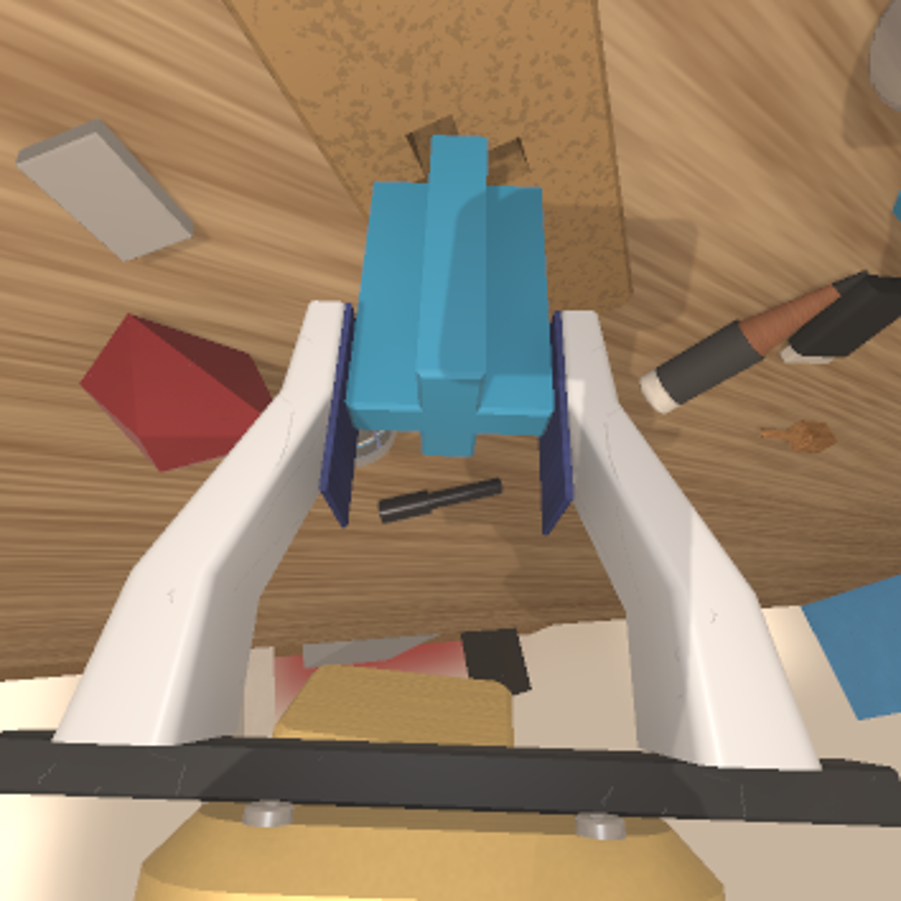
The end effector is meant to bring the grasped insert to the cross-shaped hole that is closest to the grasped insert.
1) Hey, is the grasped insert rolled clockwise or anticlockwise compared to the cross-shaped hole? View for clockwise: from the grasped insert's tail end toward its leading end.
clockwise
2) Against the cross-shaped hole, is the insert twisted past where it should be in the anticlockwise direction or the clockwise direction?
clockwise
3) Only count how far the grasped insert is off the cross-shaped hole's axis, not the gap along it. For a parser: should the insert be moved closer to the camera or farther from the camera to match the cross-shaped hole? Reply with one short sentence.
It should be moved farther from the camera.
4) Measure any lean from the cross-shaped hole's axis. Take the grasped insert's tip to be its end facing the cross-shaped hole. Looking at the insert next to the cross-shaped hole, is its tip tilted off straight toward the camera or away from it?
Its tip is tilted off toward the camera.
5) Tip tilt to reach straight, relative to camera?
2° away from the camera.
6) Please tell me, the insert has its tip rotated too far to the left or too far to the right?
Too far to the right.
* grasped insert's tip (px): [457, 199]
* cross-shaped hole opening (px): [454, 185]
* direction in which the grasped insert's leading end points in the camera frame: [0.03, -0.88, 0.48]
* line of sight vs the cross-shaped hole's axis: 40°
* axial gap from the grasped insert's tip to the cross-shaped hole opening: 0.0107 m
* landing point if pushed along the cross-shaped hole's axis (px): [447, 167]
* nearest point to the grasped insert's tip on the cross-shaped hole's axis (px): [464, 217]
